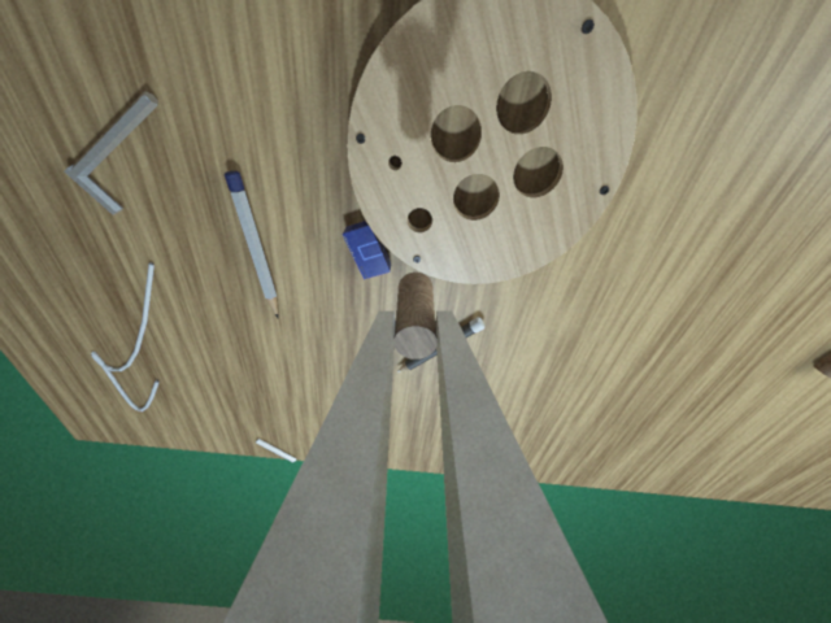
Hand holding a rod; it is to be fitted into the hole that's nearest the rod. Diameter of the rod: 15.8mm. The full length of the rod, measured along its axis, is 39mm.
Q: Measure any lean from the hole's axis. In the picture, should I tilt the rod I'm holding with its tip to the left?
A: No
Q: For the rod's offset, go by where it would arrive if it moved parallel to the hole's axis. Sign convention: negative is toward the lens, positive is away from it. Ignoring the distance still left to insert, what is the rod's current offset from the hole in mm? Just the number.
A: 4
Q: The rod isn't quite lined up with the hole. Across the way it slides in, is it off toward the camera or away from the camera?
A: away
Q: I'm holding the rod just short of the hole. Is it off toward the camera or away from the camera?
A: It's off away from the camera.
